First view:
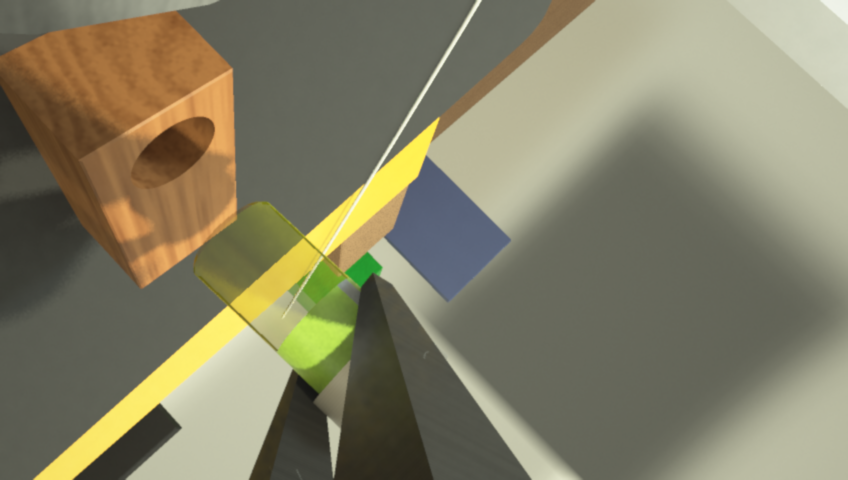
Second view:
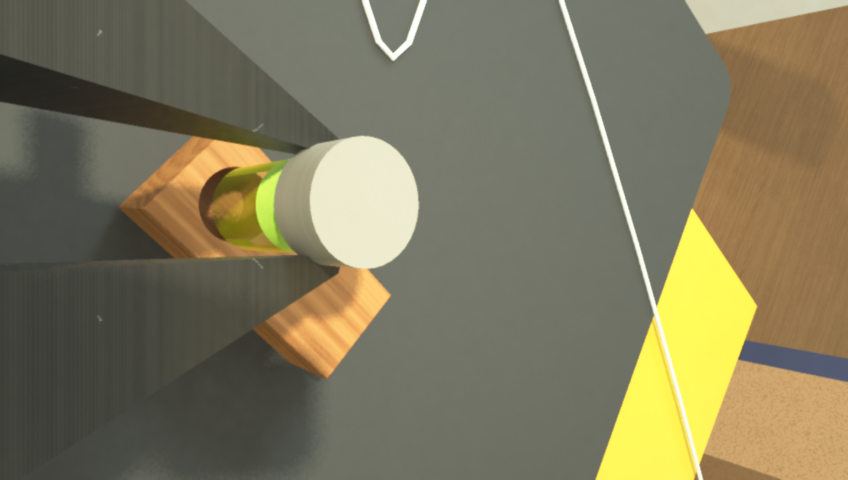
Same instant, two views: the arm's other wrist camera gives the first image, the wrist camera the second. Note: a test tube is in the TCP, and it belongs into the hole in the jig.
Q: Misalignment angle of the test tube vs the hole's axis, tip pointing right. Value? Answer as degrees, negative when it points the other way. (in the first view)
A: -3
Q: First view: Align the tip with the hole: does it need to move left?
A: no
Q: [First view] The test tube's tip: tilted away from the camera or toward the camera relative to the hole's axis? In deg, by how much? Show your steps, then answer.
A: If it were straight, the test tube would be seen about 72° from end-on
It's seen about 73° from end-on
Its rear end leans 73 - 72 = 1° away from the camera, so its tip points toward the camera
Final answer: 1° toward
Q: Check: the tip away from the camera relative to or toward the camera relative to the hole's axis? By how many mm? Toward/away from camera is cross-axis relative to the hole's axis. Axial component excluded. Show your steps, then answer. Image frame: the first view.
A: The first view: tip at [229, 235], hole at [174, 153]
The second view: tip at [251, 208], hole at [237, 205]
Let g be the gap along the axis, d the offset away from the first view's camera, and s the offset to the right in the first view
s ≈ -3.1 mm
In the first view it looks 17.4 mm out along the axis: 0.9 g + 0.43 d + 0.01 s = 17.4
In the second view it looks 3.1 mm out along the axis: 0.37 g + 0.82 d + 0.44 s = 3.1
Solving: g = 21.4 mm, d = -4.2 mm
Final answer: 4.2 mm toward
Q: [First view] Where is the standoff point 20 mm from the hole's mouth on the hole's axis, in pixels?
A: [241, 224]
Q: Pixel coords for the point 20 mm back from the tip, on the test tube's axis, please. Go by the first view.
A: [306, 307]
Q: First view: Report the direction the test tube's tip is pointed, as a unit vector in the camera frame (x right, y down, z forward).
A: [-0.74, -0.67, 0.08]
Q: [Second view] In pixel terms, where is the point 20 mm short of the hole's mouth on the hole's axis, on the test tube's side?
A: [270, 206]
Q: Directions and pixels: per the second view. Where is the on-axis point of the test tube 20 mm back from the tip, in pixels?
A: [294, 206]
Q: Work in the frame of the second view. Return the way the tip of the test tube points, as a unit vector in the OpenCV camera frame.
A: [-0.65, -0.02, 0.76]
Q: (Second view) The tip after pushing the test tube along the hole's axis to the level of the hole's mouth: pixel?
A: [216, 206]
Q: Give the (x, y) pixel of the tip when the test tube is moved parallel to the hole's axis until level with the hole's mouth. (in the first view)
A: [154, 156]
